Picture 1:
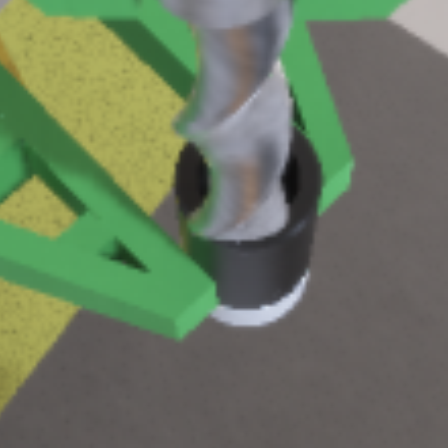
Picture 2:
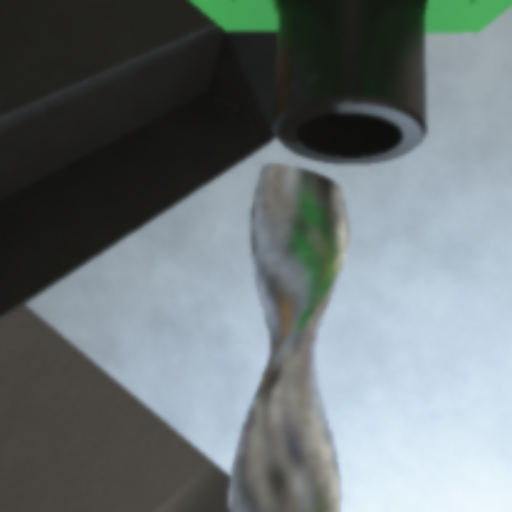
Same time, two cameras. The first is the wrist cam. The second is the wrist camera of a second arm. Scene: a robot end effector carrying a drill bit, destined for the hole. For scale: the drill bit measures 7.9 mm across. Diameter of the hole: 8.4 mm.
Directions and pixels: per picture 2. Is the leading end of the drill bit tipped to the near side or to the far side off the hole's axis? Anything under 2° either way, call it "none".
none
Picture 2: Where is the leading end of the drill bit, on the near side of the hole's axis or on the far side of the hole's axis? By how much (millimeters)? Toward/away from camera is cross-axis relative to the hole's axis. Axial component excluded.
Far side, 3 mm
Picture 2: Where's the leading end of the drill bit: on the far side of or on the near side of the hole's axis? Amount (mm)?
Far side, 3 mm
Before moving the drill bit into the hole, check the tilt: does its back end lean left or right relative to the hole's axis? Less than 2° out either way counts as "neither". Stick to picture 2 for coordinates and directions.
neither
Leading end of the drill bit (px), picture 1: (237, 219)
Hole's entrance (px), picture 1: (248, 177)
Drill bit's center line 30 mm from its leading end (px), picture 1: (226, 51)
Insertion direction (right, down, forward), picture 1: [0.02, 0.28, 0.96]
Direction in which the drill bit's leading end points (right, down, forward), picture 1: [0.04, 0.28, 0.96]
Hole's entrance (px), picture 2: (349, 136)
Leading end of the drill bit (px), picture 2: (302, 178)
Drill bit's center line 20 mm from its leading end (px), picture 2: (288, 437)
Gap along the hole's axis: 3 mm
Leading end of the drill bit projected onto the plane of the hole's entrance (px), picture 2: (303, 149)
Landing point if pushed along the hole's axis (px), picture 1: (237, 230)
